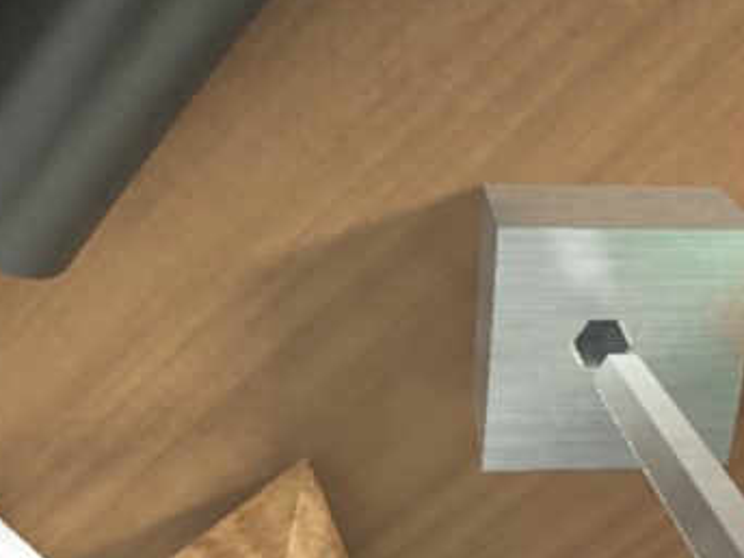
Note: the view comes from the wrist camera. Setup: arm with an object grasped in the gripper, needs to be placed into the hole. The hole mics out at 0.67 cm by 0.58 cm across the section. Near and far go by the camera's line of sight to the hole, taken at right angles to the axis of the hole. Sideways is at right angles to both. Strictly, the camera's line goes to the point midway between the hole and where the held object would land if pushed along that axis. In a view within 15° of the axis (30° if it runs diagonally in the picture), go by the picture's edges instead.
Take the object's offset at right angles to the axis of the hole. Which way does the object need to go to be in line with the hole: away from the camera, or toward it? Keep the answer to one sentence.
It needs to go away from the camera.
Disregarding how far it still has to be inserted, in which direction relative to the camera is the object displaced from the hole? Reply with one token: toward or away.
toward
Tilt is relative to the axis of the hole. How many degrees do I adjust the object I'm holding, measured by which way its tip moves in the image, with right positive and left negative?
4.1°
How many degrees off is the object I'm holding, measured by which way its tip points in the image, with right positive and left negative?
-4.1°
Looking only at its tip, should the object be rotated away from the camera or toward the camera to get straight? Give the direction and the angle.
Toward the camera, 3.3°
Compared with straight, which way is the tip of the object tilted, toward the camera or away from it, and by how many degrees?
Away from the camera, 3.3°
